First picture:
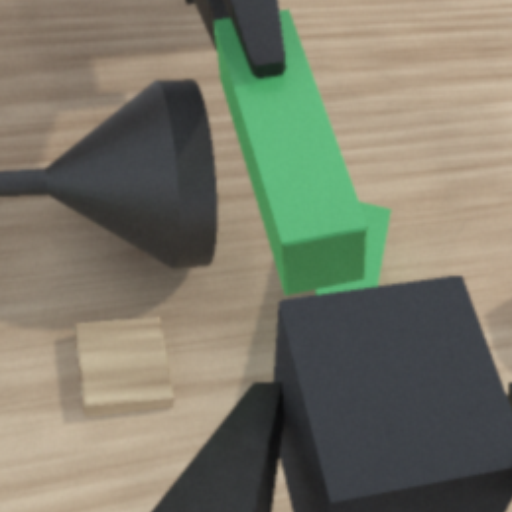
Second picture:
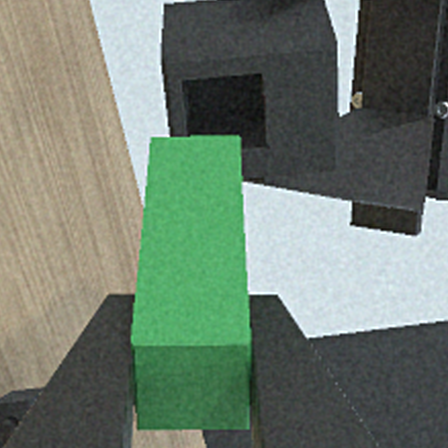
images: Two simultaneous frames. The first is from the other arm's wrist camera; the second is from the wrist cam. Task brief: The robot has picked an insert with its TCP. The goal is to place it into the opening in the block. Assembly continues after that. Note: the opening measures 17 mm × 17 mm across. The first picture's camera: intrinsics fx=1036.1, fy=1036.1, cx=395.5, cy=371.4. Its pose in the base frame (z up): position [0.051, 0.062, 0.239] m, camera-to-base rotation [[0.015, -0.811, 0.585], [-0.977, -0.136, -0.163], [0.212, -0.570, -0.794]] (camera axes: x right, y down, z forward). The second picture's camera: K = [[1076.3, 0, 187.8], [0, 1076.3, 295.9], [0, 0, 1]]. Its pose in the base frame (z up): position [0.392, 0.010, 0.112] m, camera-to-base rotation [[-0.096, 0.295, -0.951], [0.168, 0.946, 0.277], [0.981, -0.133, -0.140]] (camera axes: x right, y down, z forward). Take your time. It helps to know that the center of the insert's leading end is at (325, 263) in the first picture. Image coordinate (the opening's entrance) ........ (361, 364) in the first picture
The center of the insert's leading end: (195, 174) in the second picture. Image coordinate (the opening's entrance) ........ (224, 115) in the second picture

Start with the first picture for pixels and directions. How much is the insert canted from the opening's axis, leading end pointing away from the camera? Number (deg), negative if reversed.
-0.4
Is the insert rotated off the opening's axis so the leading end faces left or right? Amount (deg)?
right, 1.6°
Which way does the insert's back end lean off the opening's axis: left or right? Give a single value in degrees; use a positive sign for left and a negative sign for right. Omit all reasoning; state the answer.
1.6
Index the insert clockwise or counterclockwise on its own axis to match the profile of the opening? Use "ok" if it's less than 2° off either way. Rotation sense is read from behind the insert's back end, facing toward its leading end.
counterclockwise
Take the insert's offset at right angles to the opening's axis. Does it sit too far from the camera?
Yes.
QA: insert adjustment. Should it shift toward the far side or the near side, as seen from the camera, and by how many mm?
Near side, 6.2 mm
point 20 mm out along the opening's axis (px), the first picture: (335, 275)
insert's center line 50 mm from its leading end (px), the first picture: (267, 87)
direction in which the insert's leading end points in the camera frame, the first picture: [0.29, 0.83, -0.49]
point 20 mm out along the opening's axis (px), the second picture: (227, 156)
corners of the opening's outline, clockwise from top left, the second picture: (181, 81), (262, 74), (266, 147), (189, 154)
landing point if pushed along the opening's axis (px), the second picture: (195, 115)
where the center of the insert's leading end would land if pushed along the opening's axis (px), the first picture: (360, 381)
